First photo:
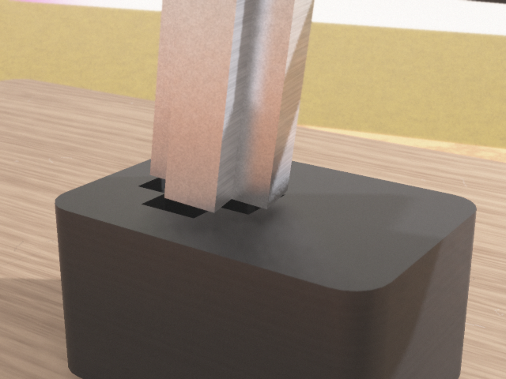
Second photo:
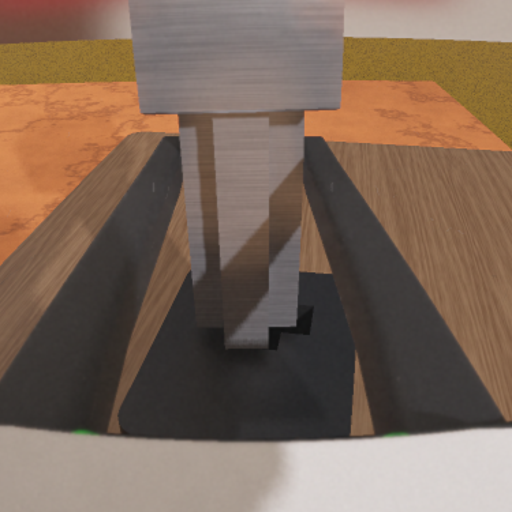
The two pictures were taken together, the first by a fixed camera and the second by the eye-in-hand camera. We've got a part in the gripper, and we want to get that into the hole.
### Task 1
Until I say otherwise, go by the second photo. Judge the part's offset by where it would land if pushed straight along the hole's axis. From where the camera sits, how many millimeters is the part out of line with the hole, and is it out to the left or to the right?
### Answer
5 mm, to the left
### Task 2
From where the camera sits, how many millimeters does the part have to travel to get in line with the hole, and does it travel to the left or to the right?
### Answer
5 mm, to the right
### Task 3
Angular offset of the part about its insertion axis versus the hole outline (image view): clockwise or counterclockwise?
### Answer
counterclockwise
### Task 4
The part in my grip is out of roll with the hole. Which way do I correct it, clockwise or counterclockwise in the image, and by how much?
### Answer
Clockwise, by 11°.
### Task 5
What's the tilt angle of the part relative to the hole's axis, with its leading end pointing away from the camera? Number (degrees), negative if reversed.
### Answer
8
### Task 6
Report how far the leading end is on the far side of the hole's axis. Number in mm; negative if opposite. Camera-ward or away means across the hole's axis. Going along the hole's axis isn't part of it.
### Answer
-5
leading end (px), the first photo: [218, 182]
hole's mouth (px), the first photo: [210, 190]
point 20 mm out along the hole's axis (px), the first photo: [209, 119]
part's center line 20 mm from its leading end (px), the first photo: [226, 111]
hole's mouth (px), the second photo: [260, 315]
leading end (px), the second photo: [246, 313]
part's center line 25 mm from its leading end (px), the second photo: [245, 258]
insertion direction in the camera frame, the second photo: [0.02, 0.93, 0.36]
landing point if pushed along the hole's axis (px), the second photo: [246, 323]
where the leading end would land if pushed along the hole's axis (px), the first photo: [219, 199]
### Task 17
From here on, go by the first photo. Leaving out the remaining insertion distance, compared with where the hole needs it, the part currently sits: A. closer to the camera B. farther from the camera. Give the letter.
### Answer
A
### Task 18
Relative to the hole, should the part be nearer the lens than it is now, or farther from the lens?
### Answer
Farther
